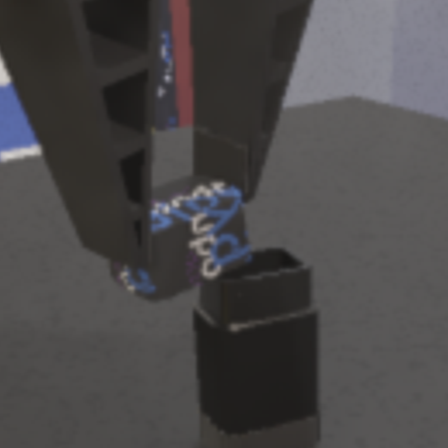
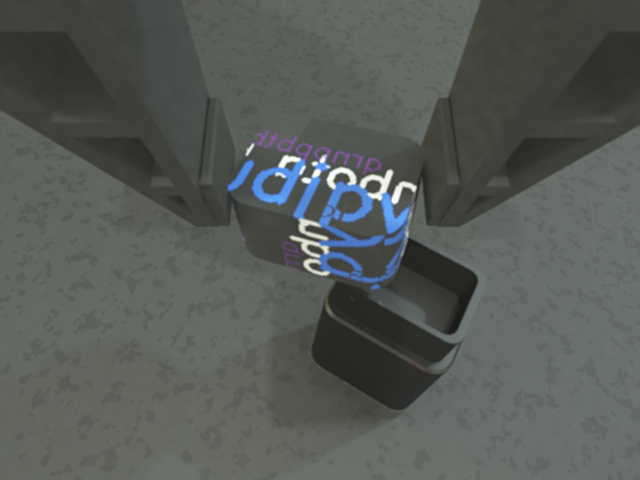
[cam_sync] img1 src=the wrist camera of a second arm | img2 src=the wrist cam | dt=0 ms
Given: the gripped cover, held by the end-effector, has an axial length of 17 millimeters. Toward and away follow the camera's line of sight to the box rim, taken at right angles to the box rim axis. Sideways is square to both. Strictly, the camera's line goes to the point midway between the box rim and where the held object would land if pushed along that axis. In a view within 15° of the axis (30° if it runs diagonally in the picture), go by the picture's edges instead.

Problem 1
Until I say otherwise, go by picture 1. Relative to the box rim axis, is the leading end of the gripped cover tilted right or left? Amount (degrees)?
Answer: 7.8° right
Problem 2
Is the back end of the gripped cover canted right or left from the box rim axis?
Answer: Left
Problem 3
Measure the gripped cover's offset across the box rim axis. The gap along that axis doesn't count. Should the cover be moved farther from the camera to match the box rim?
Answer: Yes
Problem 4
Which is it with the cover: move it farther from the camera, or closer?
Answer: Move it farther from the camera, 8 mm.
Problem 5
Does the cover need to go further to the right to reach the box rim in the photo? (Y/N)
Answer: Y
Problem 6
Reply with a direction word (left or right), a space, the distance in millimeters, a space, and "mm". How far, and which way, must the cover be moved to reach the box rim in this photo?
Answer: right 18 mm
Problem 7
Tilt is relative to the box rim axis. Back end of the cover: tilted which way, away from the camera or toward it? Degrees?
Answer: Toward the camera, 4.9°
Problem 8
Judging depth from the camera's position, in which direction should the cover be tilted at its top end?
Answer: Away from the camera's position
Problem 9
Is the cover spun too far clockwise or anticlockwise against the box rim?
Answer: anticlockwise
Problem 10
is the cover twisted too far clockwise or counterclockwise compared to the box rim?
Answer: counterclockwise
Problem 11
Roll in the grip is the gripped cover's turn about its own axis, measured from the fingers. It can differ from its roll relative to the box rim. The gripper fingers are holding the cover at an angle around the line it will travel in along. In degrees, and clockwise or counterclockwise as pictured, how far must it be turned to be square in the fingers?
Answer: 19.8 degrees, counterclockwise
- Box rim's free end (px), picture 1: (254, 263)
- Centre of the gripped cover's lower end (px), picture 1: (182, 266)
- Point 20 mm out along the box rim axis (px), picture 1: (251, 186)
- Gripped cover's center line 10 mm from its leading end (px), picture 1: (173, 229)
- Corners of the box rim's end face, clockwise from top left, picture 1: (194, 259), (283, 244), (315, 266), (222, 283)
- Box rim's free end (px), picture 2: (415, 277)
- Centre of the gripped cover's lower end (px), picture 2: (329, 226)
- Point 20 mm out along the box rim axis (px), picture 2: (449, 220)
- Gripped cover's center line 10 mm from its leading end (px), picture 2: (328, 193)
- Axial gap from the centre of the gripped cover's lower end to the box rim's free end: 3 mm
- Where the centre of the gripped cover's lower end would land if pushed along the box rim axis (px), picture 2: (328, 233)
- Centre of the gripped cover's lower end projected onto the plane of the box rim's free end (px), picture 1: (183, 276)
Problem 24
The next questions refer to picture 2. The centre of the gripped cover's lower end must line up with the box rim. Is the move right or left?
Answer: Right
